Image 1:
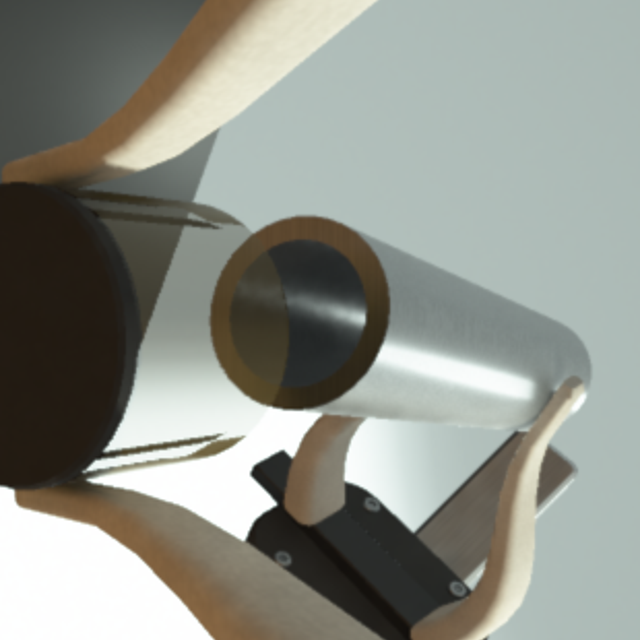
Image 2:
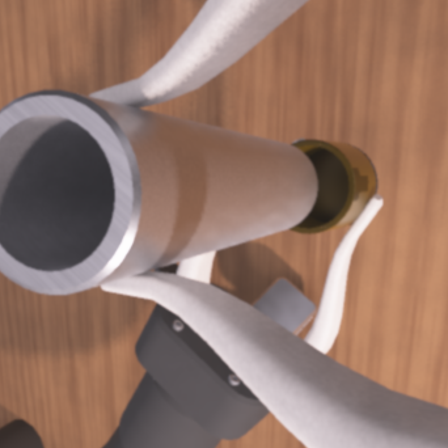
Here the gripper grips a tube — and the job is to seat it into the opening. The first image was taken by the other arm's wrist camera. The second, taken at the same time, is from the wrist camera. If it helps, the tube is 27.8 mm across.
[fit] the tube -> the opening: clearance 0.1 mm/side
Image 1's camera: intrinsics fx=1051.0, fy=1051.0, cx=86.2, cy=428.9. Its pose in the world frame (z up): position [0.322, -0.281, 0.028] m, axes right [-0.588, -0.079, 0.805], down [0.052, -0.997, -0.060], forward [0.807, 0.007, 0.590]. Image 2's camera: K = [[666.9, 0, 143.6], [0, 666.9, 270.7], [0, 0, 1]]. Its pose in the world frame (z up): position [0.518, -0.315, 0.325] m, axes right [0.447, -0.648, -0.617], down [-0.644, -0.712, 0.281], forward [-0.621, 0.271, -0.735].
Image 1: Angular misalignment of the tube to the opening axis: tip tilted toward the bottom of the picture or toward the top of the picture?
Up

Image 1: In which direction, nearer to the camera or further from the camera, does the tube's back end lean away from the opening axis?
Further

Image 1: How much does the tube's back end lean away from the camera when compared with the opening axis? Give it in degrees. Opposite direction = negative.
6

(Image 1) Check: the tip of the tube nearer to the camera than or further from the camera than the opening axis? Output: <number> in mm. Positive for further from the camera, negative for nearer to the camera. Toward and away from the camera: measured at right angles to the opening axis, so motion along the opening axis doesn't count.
-0.9

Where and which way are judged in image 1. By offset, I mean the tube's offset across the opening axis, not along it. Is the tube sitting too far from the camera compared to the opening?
No

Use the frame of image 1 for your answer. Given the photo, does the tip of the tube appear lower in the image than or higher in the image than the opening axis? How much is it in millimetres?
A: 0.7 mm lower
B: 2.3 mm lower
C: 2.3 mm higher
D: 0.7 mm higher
C

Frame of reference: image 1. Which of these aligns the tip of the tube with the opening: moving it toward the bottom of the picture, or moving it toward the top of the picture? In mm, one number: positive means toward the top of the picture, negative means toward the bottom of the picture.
-2.3
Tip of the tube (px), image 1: [295, 313]
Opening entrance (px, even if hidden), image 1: [179, 333]
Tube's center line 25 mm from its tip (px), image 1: [362, 331]
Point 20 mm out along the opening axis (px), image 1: [267, 330]
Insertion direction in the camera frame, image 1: [-0.68, 0.09, -0.73]
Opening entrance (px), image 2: [307, 187]
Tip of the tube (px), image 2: [272, 187]
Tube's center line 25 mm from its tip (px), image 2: [250, 187]
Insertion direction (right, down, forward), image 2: [0.54, -0.13, 0.83]
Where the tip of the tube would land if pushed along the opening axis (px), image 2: [301, 185]
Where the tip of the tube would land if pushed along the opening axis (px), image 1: [185, 314]
